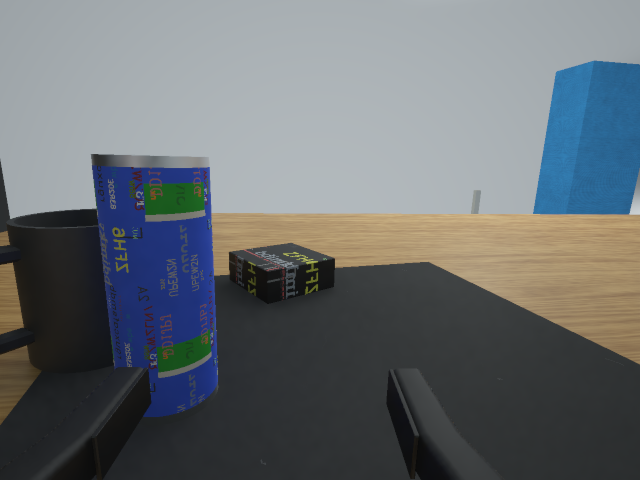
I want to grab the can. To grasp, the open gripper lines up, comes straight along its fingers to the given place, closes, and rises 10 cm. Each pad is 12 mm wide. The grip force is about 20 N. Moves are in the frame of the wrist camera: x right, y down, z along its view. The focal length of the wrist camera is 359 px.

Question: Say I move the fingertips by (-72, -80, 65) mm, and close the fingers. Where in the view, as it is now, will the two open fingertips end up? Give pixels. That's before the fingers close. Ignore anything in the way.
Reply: (64, 165) and (215, 169)

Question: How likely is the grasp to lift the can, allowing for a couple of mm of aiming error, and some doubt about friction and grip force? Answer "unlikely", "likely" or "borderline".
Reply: likely

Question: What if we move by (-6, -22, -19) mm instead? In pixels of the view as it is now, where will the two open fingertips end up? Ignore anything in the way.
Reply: (92, 327) and (378, 330)

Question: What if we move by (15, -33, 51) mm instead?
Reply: (239, 264) and (399, 267)

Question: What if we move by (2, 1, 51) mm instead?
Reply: (209, 340) and (371, 341)
